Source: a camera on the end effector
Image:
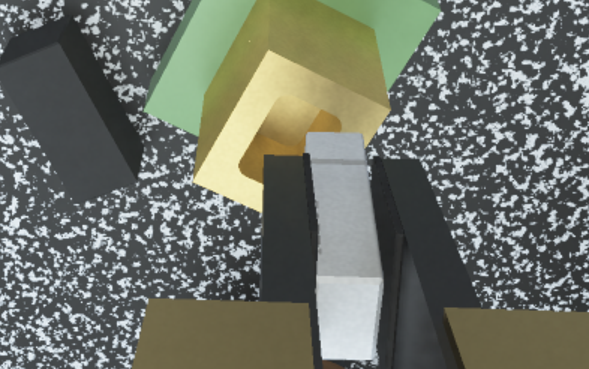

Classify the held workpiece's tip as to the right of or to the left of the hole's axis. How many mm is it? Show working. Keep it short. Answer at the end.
Tip at [331, 168], hole at [289, 146]
Gap along the axis ≈ 9.9 mm
Pushed straight in, it lands at [329, 138]
Its miss has a component of 40.1 px right
Scale that way ≈ 5.97 px/mm
Offset = 40.1 / 5.97 = 6.7 mm
Final answer: Right, 6.7 mm
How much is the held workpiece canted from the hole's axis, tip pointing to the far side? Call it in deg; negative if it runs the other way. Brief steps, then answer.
Tip at [331, 168]
30 mm back along its center line: [342, 287]
If it were straight, that would be at [342, 282]
The difference has a component of 5.4 px to the far side
At about 5.94 px/mm, that's 5.4 / 5.94 = 0.9 mm
Its tail end leans asin(0.9 / 30) = 2° that way, so its tip points to the near side
Final answer: -2
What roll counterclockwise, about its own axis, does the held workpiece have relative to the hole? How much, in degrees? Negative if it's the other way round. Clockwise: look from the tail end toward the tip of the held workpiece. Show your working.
Across its tip, its midline runs from [307, 167] to [355, 169]
Matched to the hole, that would run from [310, 158] to [352, 177]
So it's rolled about 26° counterclockwise
Final answer: +26
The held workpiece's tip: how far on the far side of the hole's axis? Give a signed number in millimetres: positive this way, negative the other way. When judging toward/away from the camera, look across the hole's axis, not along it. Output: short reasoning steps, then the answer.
Tip at [331, 168], hole at [289, 146]
Gap along the axis ≈ 9.9 mm
Pushed straight in, it lands at [329, 138]
Its miss has a component of 6.1 px to the near side
Scale that way ≈ 5.2 px/mm
Offset = 6.1 / 5.2 = 1.2 mm
Final answer: -1.2
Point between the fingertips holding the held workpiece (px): [337, 219]
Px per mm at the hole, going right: 5.9
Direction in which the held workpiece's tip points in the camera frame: [0.02, -0.55, 0.83]
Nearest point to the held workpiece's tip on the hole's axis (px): [290, 177]
